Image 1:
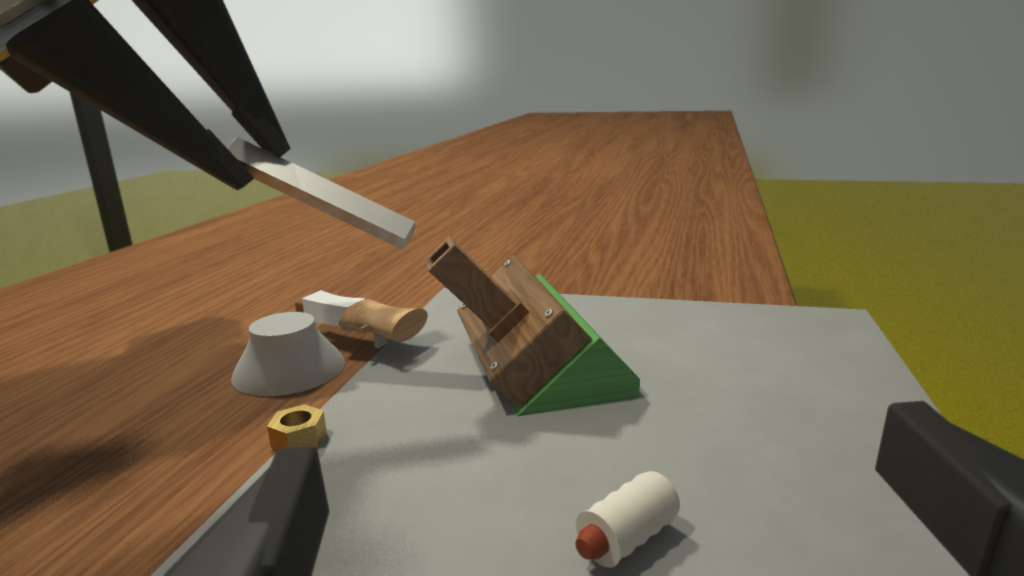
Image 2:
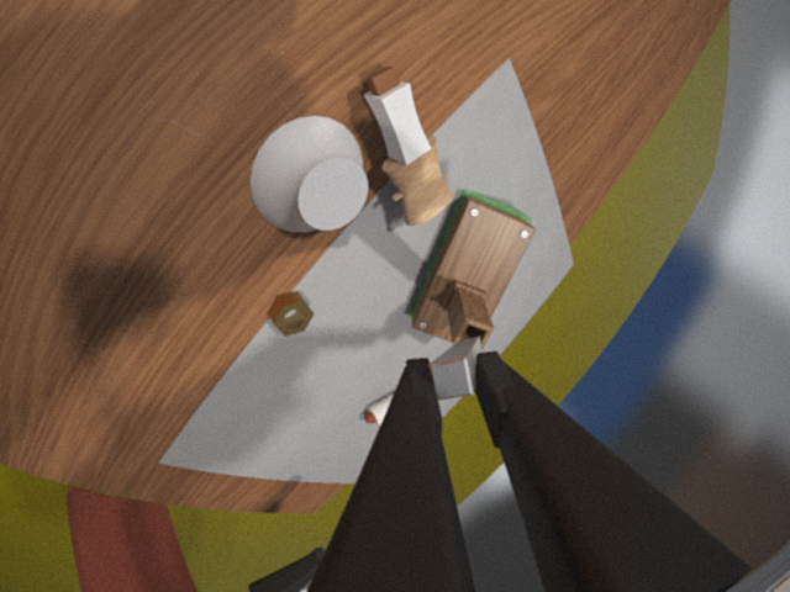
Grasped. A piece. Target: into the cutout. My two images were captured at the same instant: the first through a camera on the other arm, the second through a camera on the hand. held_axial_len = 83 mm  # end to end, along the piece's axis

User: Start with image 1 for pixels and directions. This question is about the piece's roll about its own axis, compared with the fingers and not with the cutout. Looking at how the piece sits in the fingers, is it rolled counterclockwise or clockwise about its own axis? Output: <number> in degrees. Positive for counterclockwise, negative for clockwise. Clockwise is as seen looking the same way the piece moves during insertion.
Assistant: 7

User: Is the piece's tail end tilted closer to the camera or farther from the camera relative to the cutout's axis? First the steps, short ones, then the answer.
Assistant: If it were straight, the piece would be seen about 76° from end-on
It's seen about 98° from end-on
Its tail end leans 98 - 76 = 22° farther from the camera, so its leading end points closer to the camera
Answer: Farther

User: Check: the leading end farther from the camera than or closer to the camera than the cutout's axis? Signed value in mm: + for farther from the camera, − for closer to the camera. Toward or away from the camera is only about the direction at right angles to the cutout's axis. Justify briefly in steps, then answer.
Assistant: Image 1: leading end at [410, 236], cutout at [438, 252]
Image 2: leading end at [471, 348], cutout at [473, 336]
Let g be the gap along the axis, d the offset away from image 1's camera, and s the offset downward in image 1
s ≈ 3.3 mm
In image 1 it looks 13.3 mm out along the axis: 0.96 g + 0.28 d = 13.3
In image 2 it looks 5.1 mm out along the axis: 0.51 g - 0.73 d - 0.46 s = 5.1
Solving: g = 13.7 mm, d = 0.5 mm
Answer: 0.5

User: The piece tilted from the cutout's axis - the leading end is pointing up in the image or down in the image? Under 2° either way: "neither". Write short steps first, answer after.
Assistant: Leading end at [410, 236]
50 mm back along its center line: [302, 184]
If it were straight, that would be at [318, 150]
The difference has a component of 38.1 px down in the image
At about 2.47 px/mm, that's 38.1 / 2.47 = 15.4 mm
Its tail end leans asin(15.4 / 50) = 18° that way, so its leading end points up in the image
Answer: Up
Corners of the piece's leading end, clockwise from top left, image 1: [415, 224], [413, 234], [405, 248], [406, 239]
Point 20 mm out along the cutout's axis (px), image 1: [405, 221]
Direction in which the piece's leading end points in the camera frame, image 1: [0.90, 0.43, 0.03]
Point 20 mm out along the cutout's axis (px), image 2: [479, 358]
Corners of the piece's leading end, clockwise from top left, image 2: [460, 341], [478, 338], [481, 355], [463, 359]
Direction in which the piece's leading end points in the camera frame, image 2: [0.25, 0.09, 0.96]
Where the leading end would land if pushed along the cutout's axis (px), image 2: [467, 334]
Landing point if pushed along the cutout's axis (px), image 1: [433, 258]

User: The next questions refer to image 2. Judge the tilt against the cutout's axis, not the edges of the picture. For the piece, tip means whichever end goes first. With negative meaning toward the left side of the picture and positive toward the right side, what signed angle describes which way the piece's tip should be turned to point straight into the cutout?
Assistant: -4°
